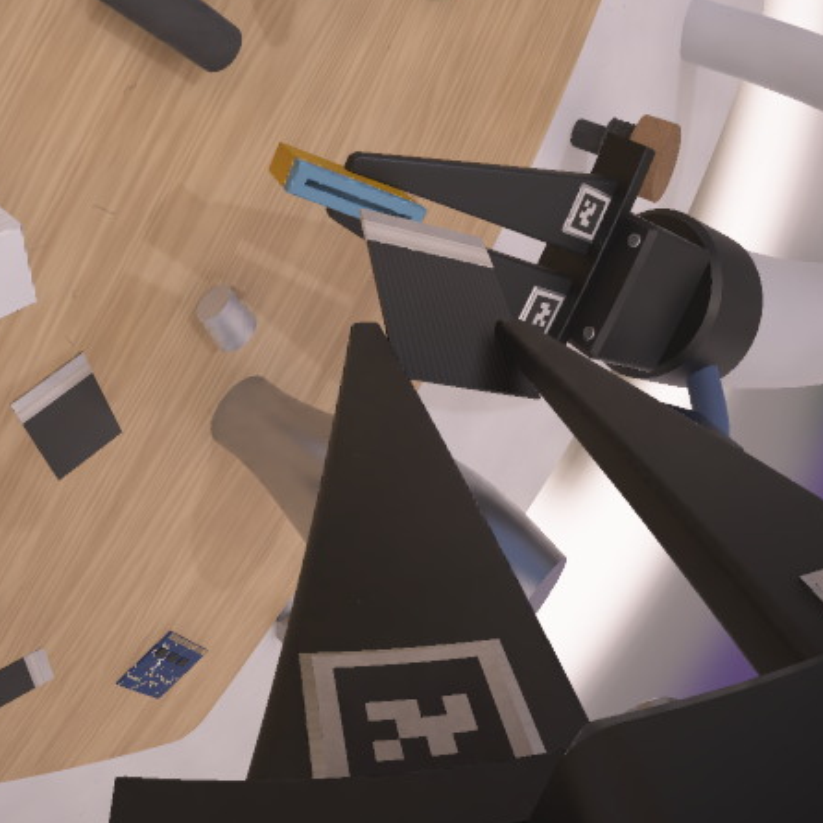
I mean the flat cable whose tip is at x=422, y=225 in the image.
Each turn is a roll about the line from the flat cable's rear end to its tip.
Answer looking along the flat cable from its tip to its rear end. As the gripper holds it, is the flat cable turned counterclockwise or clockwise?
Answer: counterclockwise
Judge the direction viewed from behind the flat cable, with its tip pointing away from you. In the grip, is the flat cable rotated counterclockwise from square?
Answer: no
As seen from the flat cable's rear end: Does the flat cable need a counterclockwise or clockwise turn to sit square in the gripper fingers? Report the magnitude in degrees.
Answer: counterclockwise, 15 deg
